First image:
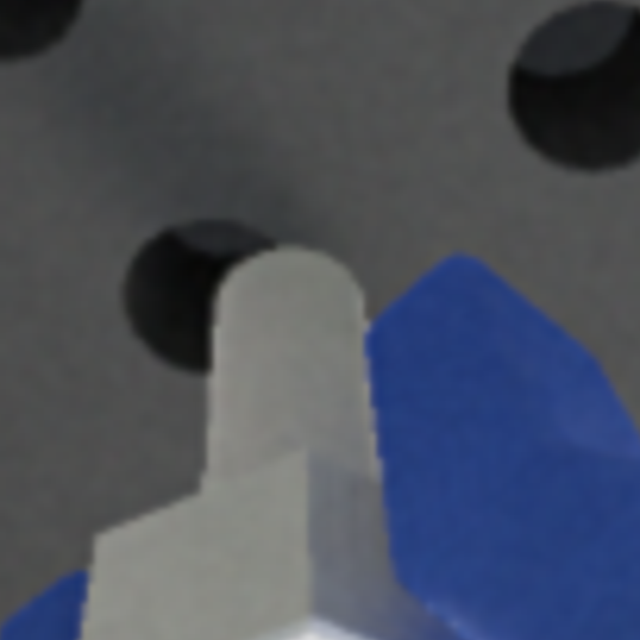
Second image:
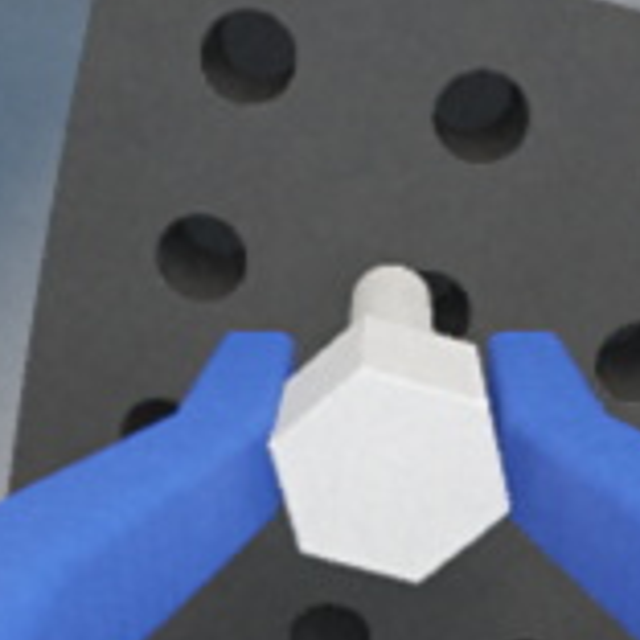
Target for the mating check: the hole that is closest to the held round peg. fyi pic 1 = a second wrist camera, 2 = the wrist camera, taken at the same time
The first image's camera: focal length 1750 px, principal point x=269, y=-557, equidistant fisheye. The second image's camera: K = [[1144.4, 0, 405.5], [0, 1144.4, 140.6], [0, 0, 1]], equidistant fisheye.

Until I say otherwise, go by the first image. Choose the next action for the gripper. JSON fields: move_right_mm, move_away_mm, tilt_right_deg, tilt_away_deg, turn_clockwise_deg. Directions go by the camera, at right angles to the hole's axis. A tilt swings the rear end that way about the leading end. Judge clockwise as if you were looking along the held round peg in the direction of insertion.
{"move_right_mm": -5.8, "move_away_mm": 1.7, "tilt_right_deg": -2, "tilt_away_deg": -1, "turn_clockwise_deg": 0}
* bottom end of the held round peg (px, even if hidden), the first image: x=289, y=308
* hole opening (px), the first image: x=210, y=299
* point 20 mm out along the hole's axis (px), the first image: x=189, y=430
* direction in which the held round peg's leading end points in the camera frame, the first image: [0.00, 0.02, 1.00]
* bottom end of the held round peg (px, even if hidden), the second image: x=390, y=301
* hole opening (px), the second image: x=425, y=315
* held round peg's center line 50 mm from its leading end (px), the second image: x=390, y=464
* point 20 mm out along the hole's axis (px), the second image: x=431, y=373
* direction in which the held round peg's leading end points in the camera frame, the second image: [-0.01, -0.18, 0.98]
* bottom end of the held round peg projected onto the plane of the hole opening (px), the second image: x=390, y=292
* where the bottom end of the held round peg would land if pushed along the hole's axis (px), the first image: x=290, y=288
